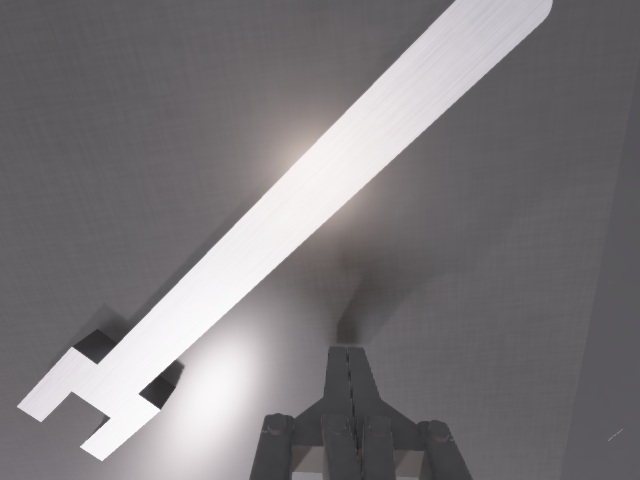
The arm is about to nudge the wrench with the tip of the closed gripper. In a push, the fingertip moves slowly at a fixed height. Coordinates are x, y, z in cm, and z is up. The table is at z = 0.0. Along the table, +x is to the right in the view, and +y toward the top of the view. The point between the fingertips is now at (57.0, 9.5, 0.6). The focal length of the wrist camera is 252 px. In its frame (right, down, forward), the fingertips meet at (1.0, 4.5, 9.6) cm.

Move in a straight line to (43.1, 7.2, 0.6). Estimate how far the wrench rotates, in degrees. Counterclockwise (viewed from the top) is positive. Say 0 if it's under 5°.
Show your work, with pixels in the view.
The push goes from (345, 356) to (12, 396).
In the view, it goes mostly left.
The center of mass is at (221, 279).
The push's line passes below the center of mass.
Pushing left, below the center of mass, turns it clockwise.
Answer: -21
